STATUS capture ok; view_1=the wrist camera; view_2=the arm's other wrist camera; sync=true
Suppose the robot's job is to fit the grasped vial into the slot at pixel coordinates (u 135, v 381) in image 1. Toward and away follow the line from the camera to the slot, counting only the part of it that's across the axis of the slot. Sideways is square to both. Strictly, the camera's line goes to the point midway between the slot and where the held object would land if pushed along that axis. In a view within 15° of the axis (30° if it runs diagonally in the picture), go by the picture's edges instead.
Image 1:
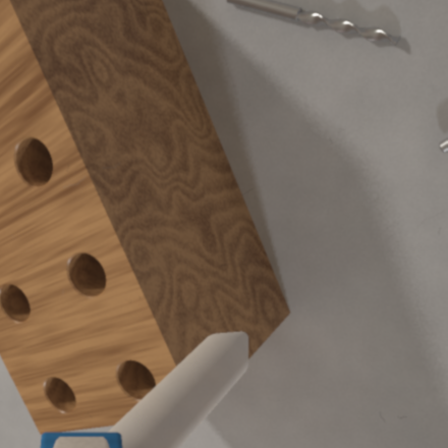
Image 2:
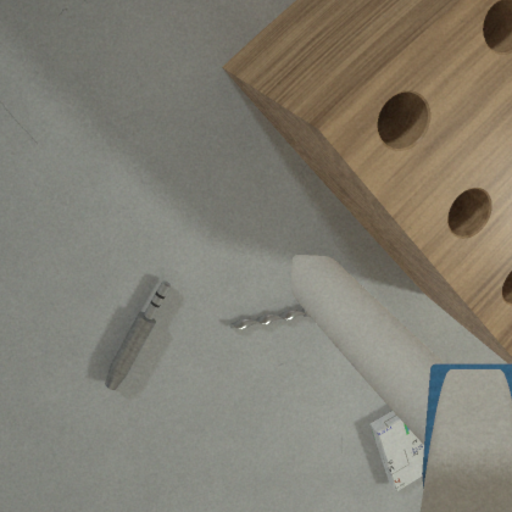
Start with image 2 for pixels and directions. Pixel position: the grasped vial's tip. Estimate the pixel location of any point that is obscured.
[297, 260]
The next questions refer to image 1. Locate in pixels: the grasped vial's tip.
[242, 337]
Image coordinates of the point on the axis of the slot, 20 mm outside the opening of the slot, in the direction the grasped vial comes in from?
[96, 415]
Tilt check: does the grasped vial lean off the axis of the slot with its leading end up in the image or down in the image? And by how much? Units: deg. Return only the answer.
0°
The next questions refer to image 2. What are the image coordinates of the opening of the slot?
[404, 121]
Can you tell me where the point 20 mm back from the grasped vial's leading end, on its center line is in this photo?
[336, 302]
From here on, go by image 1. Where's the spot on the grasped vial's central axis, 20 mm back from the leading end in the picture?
[206, 375]
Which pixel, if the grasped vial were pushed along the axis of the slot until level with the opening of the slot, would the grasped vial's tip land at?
[242, 336]
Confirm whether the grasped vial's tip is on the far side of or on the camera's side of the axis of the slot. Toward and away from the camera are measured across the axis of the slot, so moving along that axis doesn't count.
Camera's side
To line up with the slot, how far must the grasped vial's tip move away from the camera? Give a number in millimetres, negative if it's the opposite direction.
+38
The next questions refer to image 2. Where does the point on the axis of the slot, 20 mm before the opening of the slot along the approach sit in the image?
[455, 147]
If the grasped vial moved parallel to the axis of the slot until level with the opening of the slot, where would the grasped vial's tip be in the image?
[297, 260]
